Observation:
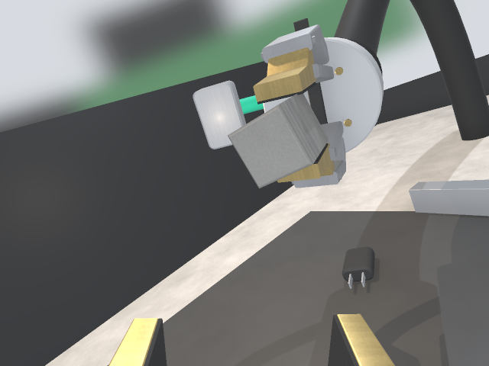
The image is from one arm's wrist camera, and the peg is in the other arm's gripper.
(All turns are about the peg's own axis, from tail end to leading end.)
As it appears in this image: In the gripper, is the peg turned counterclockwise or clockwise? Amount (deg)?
17 deg counterclockwise
